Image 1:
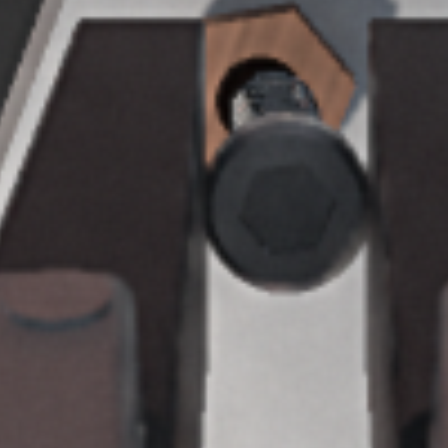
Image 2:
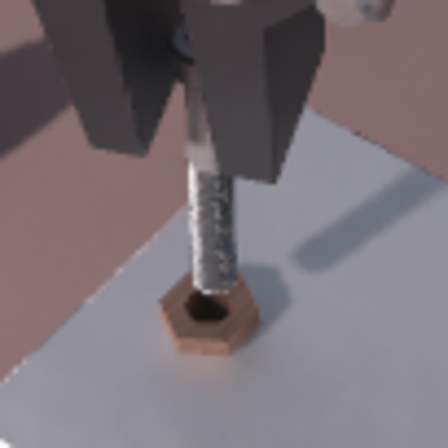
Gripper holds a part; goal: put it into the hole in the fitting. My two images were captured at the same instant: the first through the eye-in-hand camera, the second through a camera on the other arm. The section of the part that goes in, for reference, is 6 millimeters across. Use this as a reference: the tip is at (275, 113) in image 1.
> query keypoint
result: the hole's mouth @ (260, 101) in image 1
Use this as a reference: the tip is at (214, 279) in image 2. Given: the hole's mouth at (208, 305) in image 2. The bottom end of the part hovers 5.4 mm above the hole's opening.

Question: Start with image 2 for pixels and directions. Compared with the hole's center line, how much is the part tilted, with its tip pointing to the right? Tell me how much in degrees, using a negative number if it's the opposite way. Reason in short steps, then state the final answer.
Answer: Tip at (214, 279)
20 mm back along its center line: (211, 167)
If it were straight, that would be at (202, 178)
The difference has a component of 9.8 px to the right
At about 7.95 px/mm, that's 9.8 / 7.95 = 1.2 mm
Its back end leans asin(1.2 / 20) = 3° that way, so its tip points to the left
Answer: -3
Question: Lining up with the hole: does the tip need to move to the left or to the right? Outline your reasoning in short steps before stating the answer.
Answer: Tip at (214, 279), hole at (208, 305)
Gap along the axis ≈ 5.4 mm
Pushed straight in, it lands at (217, 304)
Its miss has a component of 8.7 px to the right
Scale that way ≈ 7.45 px/mm
Offset = 8.7 / 7.45 = 1.2 mm
Answer: left
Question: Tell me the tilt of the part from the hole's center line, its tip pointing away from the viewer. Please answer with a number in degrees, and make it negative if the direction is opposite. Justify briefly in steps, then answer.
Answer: If it were straight, the part would be seen about 40° from end-on
It's seen about 45° from end-on
Its back end leans 45 - 40 = 5° away from the viewer, so its tip points toward the viewer
Answer: -5
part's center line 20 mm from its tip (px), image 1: (280, 154)
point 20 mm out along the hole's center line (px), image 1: (257, 173)
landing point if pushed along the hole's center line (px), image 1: (276, 95)
